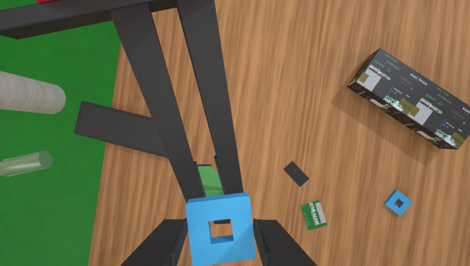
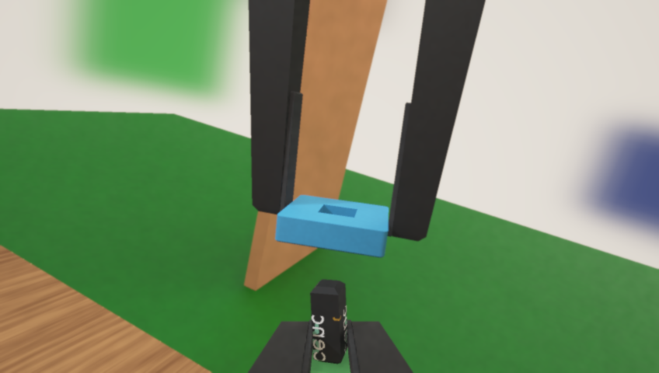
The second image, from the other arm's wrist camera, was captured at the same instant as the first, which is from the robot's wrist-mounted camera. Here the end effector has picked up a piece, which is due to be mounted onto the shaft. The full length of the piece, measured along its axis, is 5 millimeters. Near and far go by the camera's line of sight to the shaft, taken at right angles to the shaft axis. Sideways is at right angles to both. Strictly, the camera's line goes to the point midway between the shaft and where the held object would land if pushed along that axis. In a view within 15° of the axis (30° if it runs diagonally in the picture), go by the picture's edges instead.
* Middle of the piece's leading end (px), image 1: [221, 225]
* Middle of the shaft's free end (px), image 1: [222, 216]
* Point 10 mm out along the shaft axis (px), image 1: [227, 225]
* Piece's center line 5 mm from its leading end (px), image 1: [221, 230]
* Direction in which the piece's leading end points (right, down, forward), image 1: [-0.05, -0.03, 1.00]
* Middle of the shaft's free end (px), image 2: [328, 283]
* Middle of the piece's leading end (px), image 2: [335, 233]
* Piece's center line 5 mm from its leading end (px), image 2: [338, 212]
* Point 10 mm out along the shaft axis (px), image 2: [326, 242]
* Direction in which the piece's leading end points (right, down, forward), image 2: [-0.11, 0.98, 0.18]
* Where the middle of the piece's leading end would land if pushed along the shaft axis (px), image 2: [337, 286]
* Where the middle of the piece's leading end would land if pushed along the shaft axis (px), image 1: [216, 214]
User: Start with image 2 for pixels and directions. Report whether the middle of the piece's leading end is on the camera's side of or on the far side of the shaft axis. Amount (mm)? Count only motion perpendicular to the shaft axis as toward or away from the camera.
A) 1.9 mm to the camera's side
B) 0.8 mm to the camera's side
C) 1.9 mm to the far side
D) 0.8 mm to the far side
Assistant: A
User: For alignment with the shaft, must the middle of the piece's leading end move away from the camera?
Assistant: Yes
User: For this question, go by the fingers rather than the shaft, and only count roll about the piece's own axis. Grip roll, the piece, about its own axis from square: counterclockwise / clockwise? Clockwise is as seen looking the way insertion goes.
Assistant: Counterclockwise
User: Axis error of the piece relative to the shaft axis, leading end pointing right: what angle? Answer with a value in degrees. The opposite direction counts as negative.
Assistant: -9
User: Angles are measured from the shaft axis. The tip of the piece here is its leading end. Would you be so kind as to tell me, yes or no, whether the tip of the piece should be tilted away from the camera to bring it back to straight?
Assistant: No
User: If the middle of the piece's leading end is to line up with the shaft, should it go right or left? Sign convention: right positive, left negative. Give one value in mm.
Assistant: -2.2
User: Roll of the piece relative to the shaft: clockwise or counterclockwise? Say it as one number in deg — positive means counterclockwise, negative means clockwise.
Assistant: 8
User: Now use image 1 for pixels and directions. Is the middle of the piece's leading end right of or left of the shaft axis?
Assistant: Left
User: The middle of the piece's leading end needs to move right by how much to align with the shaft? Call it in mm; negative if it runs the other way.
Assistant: 2.0
